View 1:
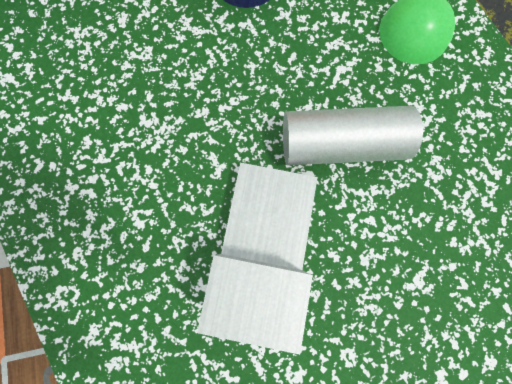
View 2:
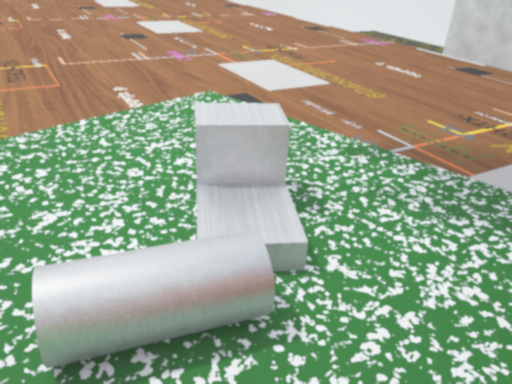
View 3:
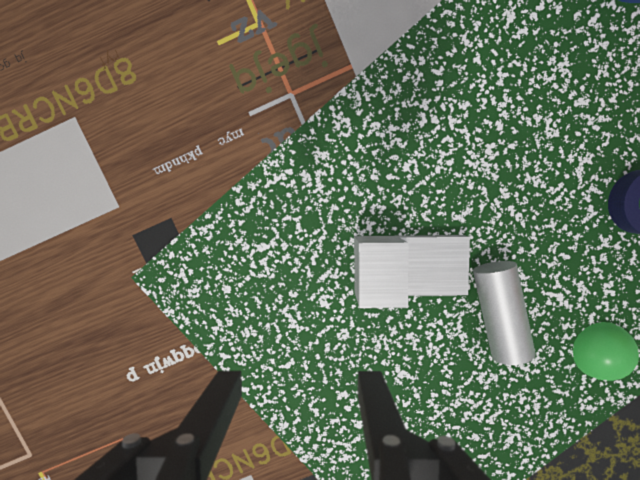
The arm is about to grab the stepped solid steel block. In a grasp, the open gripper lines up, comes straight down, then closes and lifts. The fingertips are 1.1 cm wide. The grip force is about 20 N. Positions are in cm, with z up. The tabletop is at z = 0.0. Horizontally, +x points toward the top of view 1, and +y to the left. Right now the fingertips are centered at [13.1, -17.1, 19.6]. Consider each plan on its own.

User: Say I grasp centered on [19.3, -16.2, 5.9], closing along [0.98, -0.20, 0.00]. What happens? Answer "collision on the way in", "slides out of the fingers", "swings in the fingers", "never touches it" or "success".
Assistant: never touches it

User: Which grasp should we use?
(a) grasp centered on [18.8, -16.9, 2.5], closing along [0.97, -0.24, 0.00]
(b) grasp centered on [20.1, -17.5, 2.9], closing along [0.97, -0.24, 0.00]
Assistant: (a)

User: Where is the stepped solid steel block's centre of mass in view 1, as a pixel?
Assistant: [260, 266]

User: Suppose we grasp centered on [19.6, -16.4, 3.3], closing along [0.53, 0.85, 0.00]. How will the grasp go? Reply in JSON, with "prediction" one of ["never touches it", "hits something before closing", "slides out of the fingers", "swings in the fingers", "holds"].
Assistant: {"prediction": "hits something before closing"}

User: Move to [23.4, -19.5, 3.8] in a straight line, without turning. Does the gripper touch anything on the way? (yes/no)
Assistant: yes
